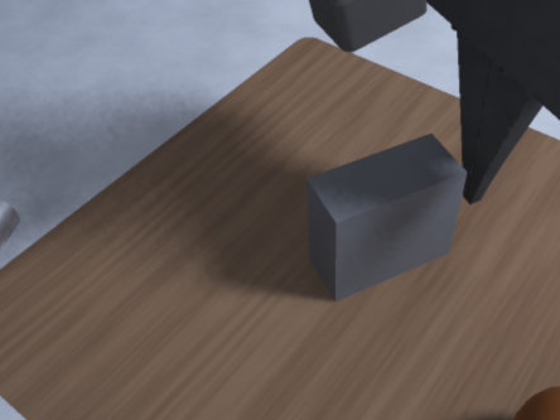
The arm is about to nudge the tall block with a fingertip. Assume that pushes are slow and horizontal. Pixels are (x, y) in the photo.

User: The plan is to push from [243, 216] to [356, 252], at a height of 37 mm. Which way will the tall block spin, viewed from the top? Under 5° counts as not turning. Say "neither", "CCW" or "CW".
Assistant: CCW
